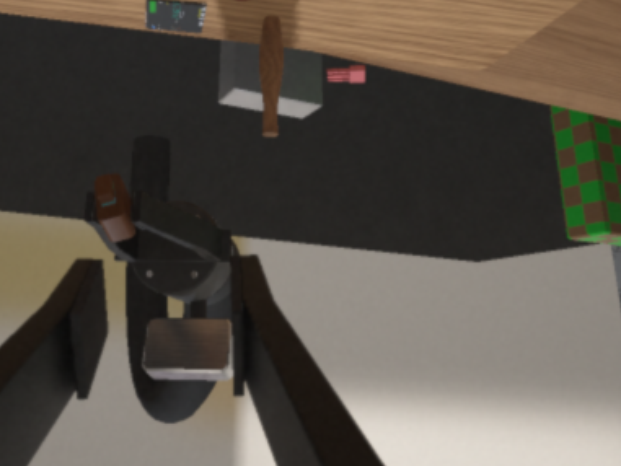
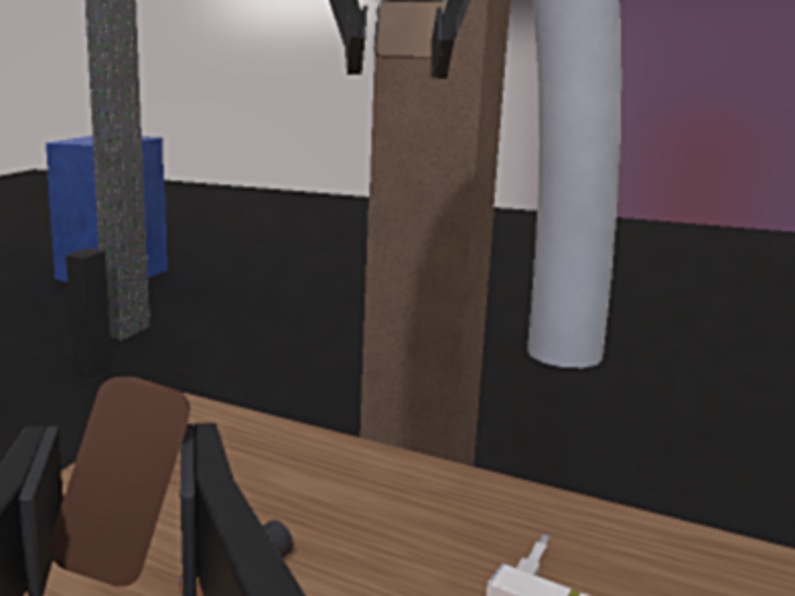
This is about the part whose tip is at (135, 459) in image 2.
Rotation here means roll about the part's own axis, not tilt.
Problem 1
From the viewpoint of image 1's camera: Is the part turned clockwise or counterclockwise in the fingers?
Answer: counterclockwise
